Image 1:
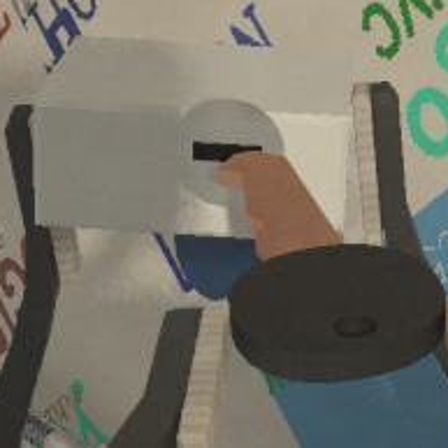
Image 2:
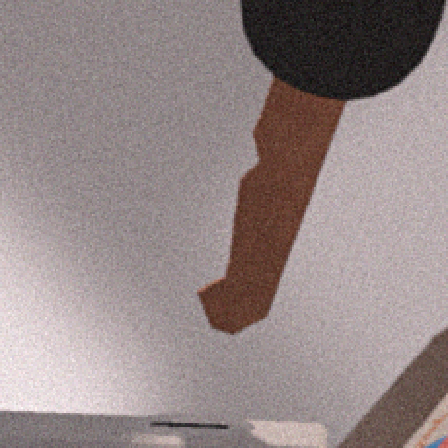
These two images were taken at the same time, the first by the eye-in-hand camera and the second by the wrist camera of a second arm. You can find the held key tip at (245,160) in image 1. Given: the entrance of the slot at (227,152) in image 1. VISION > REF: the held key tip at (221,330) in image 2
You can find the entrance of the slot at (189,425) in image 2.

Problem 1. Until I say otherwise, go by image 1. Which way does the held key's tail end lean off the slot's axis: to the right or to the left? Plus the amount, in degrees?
right, 18.7 degrees

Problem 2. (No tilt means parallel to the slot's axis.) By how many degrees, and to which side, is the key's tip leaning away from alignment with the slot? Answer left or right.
18.7 degrees, left
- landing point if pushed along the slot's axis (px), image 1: (252,131)
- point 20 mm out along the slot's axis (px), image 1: (210,214)

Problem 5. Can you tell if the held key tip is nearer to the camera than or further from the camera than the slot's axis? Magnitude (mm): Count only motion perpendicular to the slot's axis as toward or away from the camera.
nearer, 3 mm

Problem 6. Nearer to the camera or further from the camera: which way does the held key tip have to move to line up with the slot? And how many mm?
further, 3 mm

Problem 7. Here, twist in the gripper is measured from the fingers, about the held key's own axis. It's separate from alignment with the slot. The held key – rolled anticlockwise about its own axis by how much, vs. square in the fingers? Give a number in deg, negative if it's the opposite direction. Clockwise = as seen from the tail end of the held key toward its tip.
+1.6
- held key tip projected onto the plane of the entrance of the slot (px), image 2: (219,421)

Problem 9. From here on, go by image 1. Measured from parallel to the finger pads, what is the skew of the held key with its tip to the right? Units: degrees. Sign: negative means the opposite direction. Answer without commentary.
-16.8
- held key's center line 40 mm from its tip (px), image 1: (348,329)

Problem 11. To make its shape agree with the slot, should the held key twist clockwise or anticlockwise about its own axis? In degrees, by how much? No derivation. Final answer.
clockwise, 7.0 degrees

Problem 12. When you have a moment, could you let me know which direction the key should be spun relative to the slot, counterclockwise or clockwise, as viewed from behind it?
Clockwise
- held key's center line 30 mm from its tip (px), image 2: (320,56)
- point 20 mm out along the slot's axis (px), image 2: (193,236)
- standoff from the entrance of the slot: 10 mm

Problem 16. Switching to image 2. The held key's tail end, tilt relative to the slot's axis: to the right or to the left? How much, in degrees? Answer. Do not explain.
right, 18.1 degrees

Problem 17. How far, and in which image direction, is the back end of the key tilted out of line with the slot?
18.1° to the right
